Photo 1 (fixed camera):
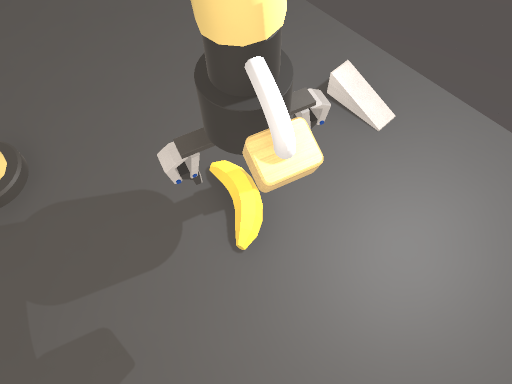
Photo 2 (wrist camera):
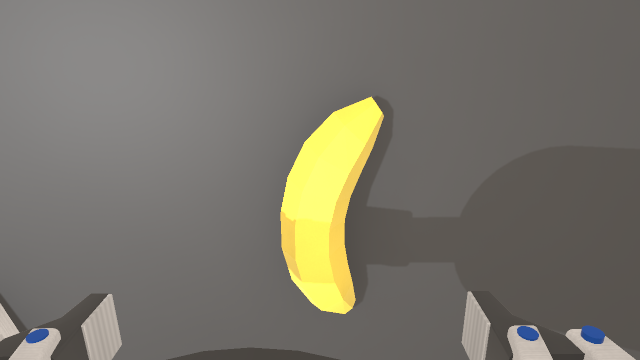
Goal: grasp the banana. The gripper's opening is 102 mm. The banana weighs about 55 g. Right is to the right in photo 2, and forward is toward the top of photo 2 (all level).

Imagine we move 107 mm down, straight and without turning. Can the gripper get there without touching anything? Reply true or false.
false

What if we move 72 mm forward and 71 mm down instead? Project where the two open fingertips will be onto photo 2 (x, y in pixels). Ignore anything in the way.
[175, 59] and [424, 56]

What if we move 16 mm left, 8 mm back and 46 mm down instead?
[135, 264] and [384, 262]
